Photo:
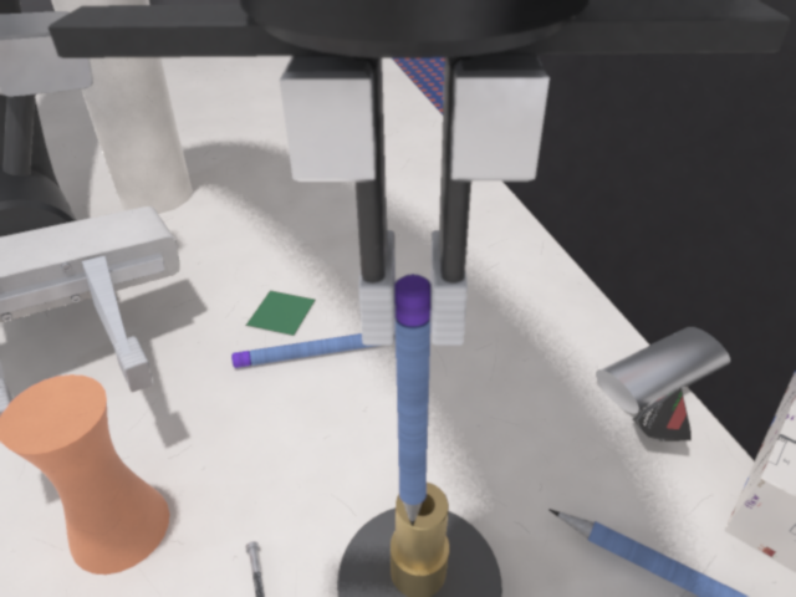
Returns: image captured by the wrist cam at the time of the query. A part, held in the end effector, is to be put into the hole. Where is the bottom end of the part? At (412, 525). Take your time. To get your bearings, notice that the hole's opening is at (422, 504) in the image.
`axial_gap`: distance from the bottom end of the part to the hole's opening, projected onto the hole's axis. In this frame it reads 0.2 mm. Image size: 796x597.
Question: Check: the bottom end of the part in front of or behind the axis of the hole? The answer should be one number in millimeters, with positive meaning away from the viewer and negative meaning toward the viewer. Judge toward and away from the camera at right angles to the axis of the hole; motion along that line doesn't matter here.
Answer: -8.8
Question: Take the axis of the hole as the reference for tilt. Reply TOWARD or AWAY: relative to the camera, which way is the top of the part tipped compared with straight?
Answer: AWAY
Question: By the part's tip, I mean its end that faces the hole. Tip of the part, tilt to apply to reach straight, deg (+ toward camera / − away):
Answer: -2°
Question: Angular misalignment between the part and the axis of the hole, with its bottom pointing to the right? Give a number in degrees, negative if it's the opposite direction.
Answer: +1
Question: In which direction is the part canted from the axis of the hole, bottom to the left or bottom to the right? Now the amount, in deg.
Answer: Right, 1°
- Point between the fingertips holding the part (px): (412, 313)
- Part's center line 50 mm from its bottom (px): (412, 439)
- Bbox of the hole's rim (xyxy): [409, 492, 435, 516]
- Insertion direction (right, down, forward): [0.00, 0.76, 0.65]
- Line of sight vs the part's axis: 30°
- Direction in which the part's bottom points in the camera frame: [0.01, 0.78, 0.63]
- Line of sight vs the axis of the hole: 31°
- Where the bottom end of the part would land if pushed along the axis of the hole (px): (412, 525)
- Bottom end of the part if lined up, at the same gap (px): (422, 504)
